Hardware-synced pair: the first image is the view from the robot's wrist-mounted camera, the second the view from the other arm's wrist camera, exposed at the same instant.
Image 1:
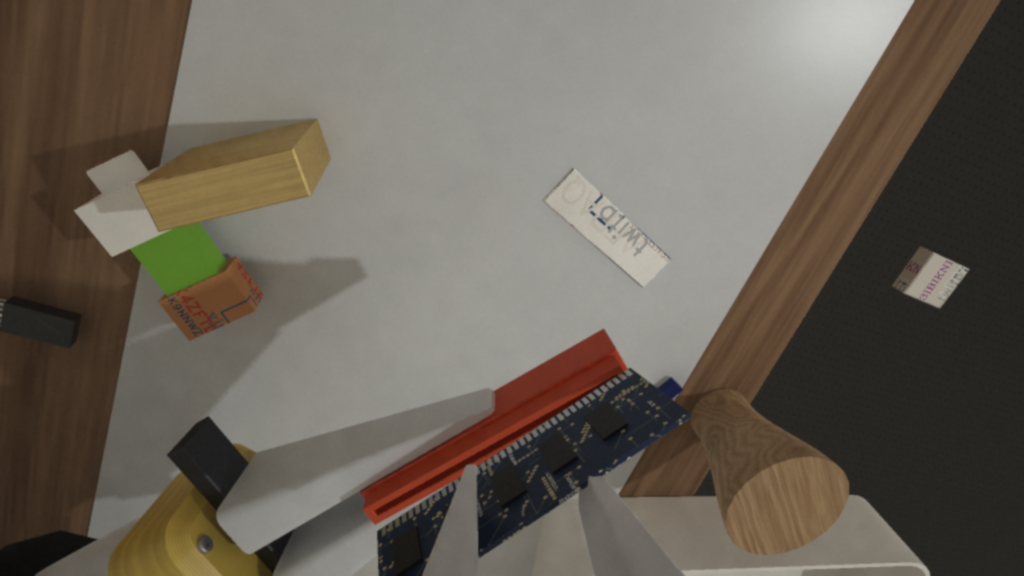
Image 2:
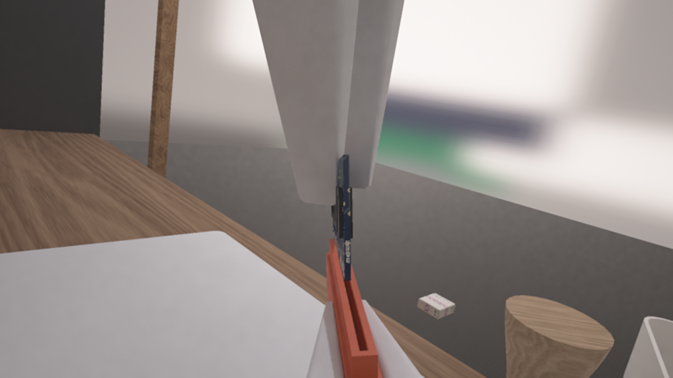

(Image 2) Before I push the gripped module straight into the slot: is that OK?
Not yet. Tilt the gripped module's rear end 11° toward the viewer, pivoting on its leading end. Shift the gripped module 2.4 mm to the right and 4.8 mm toward the viewer. Then slide it straight in.
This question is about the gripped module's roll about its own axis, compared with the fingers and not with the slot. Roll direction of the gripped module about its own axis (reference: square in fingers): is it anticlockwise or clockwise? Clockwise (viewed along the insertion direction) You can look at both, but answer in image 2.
anticlockwise
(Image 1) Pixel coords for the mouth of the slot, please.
[494, 447]
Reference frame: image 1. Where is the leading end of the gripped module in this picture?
[508, 448]
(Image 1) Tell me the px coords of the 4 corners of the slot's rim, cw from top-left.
[377, 509], [612, 377], [615, 382], [381, 514]
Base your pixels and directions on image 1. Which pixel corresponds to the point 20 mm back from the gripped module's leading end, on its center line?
[527, 486]
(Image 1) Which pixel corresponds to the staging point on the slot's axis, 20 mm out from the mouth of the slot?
[497, 489]
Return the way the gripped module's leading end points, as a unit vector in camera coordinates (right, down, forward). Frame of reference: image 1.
[-0.24, -0.19, 0.95]
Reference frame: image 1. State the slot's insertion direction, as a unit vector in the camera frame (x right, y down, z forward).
[-0.07, -0.28, 0.96]
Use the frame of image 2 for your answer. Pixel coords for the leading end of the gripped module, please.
[339, 251]
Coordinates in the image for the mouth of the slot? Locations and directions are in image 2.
[346, 279]
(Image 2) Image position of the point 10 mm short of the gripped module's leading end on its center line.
[339, 223]
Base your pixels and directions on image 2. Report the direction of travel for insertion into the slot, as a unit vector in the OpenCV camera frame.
[0.01, 0.98, 0.21]
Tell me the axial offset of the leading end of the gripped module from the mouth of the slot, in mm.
8.1
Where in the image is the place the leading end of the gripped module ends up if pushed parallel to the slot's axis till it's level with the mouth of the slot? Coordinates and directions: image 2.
[339, 273]
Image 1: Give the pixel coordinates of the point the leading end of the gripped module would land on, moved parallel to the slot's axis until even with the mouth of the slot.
[506, 433]
